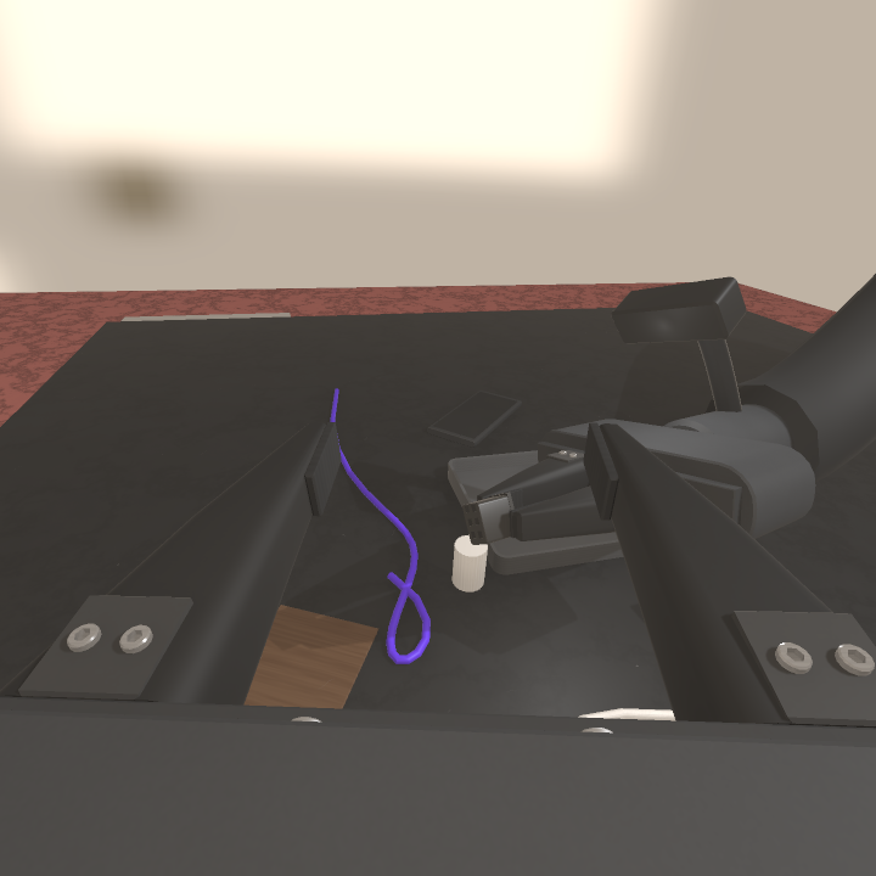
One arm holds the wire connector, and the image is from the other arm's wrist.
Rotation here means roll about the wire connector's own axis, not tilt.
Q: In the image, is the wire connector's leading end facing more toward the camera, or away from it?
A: Toward
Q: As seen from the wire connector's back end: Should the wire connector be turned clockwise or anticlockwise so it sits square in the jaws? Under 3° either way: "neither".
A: Anticlockwise
